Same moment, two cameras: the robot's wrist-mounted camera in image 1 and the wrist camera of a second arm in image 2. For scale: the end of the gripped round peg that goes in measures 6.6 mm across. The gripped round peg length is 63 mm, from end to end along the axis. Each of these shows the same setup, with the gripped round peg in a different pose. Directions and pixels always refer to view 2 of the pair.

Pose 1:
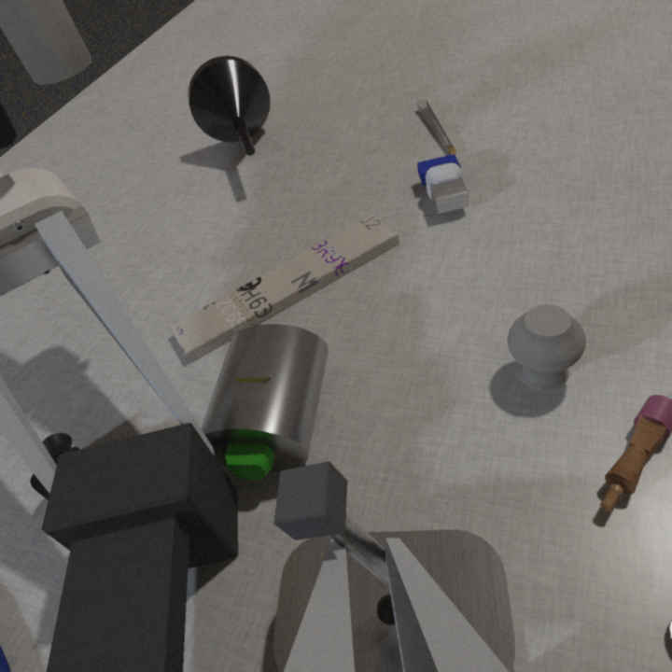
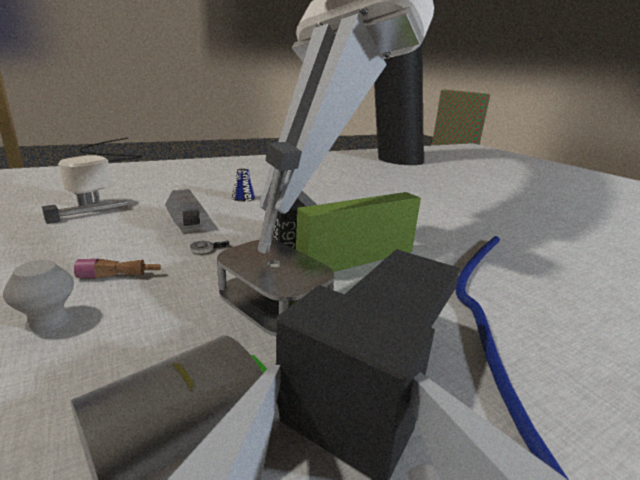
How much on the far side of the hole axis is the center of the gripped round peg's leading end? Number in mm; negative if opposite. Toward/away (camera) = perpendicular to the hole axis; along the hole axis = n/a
3.0
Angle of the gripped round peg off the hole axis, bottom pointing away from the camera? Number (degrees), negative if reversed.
10
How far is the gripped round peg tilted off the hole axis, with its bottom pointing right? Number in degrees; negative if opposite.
-10
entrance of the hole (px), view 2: (274, 263)

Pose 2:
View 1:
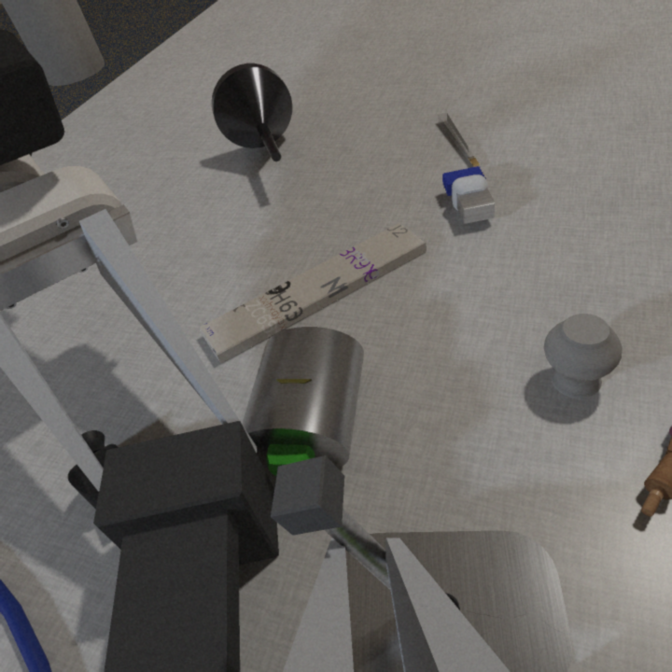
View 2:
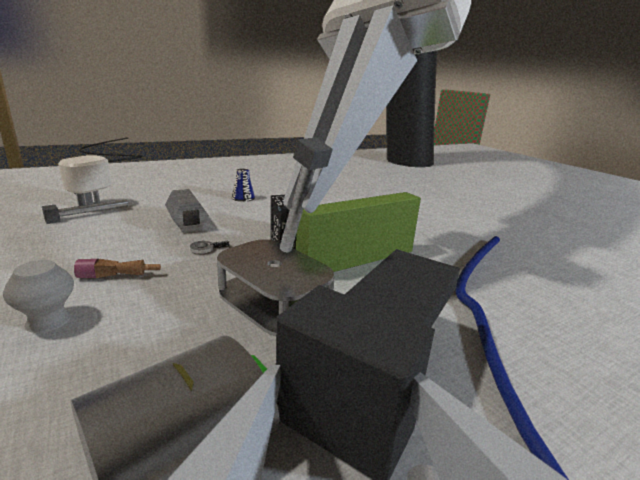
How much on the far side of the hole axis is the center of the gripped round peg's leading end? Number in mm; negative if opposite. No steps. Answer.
-6.3
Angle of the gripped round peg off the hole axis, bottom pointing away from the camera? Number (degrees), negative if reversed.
14
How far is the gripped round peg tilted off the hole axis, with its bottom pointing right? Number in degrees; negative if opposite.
-11
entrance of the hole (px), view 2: (274, 263)

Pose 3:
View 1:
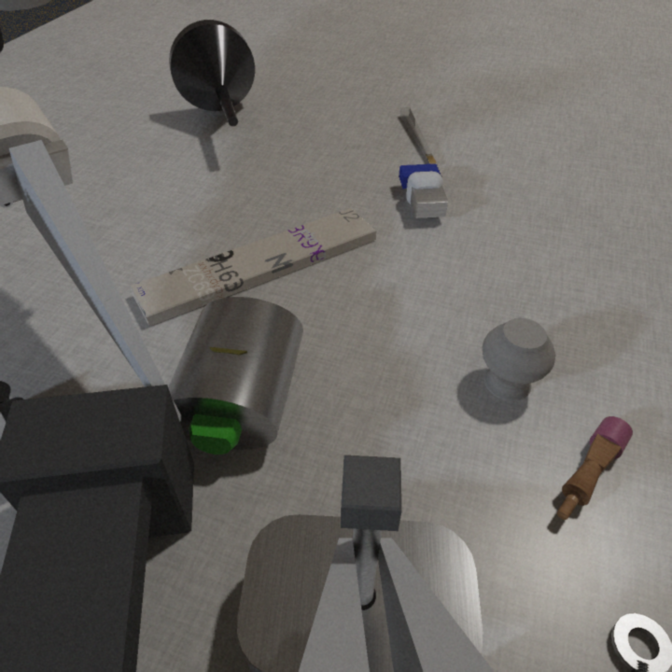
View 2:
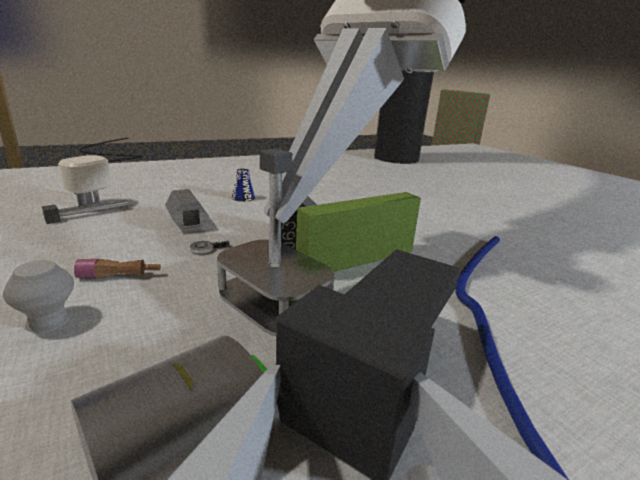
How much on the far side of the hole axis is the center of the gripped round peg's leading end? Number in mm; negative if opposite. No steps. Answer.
0.0
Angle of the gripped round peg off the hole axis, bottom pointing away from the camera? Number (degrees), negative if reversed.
0
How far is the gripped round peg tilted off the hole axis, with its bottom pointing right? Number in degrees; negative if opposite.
0
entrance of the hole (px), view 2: (274, 263)
